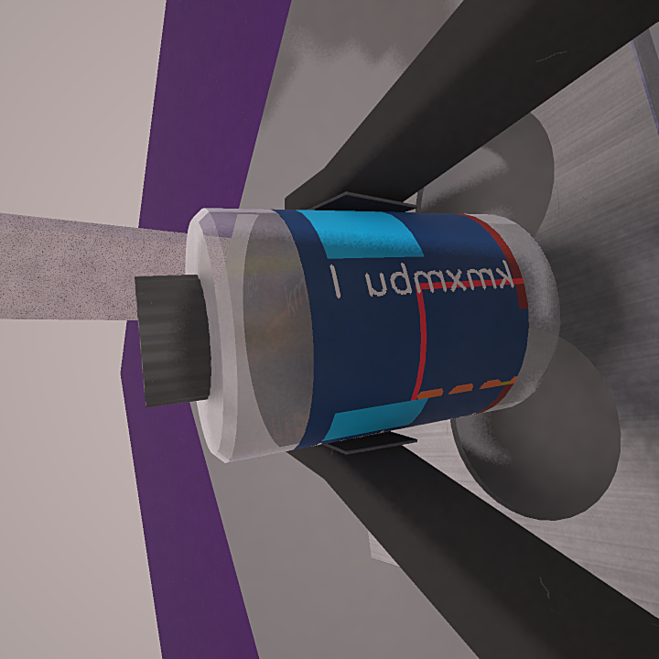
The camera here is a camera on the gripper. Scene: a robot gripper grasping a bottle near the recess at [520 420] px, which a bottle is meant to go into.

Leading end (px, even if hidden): (483, 312)
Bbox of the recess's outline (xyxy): [449, 327, 620, 520]
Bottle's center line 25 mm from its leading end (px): (407, 319)
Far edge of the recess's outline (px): (449, 417)
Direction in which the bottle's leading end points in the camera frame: [0.92, -0.08, 0.39]
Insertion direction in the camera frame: [0.85, 0.00, 0.53]
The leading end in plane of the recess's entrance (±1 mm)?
No
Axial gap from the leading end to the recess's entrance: 13.2 mm
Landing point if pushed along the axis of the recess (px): (513, 313)
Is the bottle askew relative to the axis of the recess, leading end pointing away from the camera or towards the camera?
Towards
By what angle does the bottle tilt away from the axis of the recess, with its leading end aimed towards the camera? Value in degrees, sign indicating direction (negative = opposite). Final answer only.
9
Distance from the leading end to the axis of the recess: 31.5 mm
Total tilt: 10°
